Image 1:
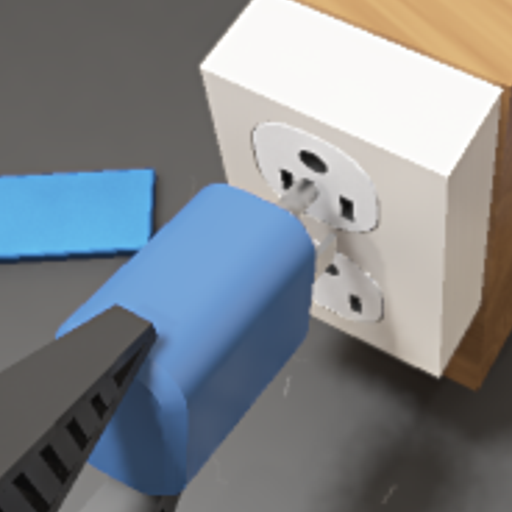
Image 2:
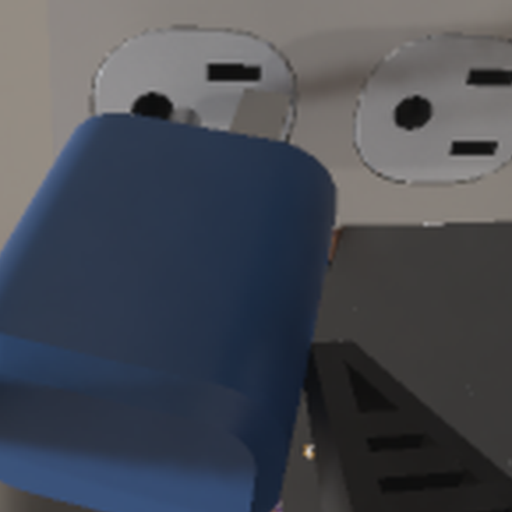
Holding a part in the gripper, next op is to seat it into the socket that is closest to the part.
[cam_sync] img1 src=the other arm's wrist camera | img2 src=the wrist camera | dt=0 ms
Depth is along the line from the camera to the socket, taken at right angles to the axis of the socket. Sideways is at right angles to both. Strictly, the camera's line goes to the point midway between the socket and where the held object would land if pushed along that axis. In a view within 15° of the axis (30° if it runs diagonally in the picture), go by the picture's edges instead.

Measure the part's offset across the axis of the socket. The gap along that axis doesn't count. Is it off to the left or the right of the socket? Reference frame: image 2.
right
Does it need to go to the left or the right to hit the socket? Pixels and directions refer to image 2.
left
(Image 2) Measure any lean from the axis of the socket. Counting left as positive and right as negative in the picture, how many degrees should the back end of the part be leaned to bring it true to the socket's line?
-17°
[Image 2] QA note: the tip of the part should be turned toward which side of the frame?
Left
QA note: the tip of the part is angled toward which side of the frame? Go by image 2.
Right
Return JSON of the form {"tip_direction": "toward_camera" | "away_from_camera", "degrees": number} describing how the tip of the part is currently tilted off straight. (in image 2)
{"tip_direction": "away_from_camera", "degrees": 3}
